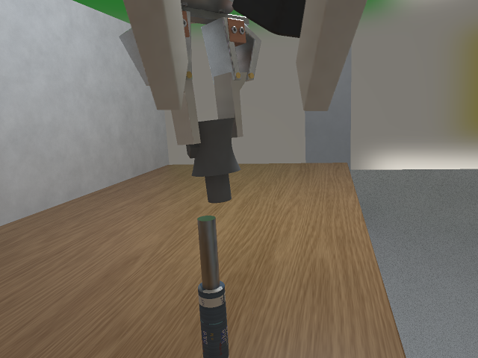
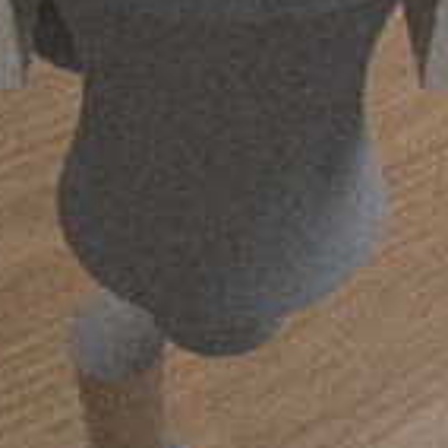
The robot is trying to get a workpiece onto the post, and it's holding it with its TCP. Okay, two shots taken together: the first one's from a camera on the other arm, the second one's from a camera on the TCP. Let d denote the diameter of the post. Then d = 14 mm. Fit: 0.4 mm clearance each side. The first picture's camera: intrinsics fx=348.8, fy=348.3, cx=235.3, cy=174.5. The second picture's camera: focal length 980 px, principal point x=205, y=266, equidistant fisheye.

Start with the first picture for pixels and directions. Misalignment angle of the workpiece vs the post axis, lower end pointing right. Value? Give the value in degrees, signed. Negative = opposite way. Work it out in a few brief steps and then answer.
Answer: Lower end at x=219, y=200
50 mm back along its center line: x=211, y=136
If it were straight, that would be at x=215, y=136
The difference has a component of 4.1 px left
At about 1.32 px/mm, that's 4.1 / 1.32 = 3.1 mm
Its tail end leans asin(3.1 / 50) = 4° that way, so its lower end points right
So: 4

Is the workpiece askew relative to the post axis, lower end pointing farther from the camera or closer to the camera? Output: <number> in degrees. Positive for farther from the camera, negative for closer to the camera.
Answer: -3

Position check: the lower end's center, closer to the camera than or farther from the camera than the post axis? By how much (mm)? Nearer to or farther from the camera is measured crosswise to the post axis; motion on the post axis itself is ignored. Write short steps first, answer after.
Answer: The first picture: lower end at x=219, y=200, post at x=206, y=218
The second picture: lower end at x=218, y=299, post at x=116, y=336
Let g be the gap along the axis, d the offset away from the first picture's camera, and s the offset to the right in the first picture
s ≈ 11.2 mm
In the first picture it looks 13.1 mm out along the axis: 0.96 g + 0.3 d - 0.01 s = 13.1
In the second picture it looks 14.1 mm across the axis (right is positive): 0.75 d + 0.67 s = 14.1
Solving: g = 11.0 mm, d = 8.8 mm
So: 8.8 mm farther
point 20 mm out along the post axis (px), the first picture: x=204, y=192
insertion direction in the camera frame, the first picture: [0.05, 0.98, 0.18]
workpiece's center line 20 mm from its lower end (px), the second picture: x=220, y=200
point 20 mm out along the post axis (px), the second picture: x=107, y=259
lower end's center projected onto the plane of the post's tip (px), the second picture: x=216, y=339
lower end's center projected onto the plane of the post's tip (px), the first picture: x=220, y=213

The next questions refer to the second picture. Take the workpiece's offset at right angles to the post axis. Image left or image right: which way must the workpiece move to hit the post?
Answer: Image left

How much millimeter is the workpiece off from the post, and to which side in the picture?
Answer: 14.3 mm to the right
